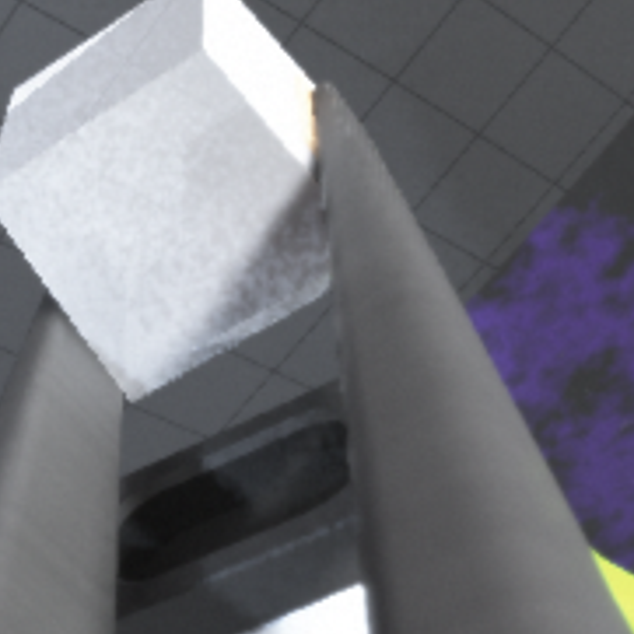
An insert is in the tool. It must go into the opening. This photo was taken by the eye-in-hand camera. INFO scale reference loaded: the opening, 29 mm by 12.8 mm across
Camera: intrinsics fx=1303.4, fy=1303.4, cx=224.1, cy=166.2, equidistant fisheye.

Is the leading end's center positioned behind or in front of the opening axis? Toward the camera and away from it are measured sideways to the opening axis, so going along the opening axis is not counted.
Behind
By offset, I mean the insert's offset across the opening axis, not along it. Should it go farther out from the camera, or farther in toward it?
Farther in toward the camera, 23.2 mm.
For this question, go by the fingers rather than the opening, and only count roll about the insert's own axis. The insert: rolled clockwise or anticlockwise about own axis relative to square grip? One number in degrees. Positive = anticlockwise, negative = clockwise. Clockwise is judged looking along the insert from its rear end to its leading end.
0
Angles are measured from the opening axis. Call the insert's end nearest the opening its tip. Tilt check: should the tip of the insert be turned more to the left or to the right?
left
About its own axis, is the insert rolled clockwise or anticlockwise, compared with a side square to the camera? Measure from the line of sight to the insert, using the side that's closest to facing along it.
Clockwise
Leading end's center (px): [284, 303]
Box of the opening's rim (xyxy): [103, 415, 359, 575]
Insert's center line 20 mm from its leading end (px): [181, 175]
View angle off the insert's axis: 61°
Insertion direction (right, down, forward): [0.50, 0.77, 0.40]
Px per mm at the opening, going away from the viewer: 5.9
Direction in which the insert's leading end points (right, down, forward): [0.57, 0.73, 0.38]
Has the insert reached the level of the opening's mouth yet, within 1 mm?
Yes
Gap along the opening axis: 0.6 mm
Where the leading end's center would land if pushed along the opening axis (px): [286, 307]
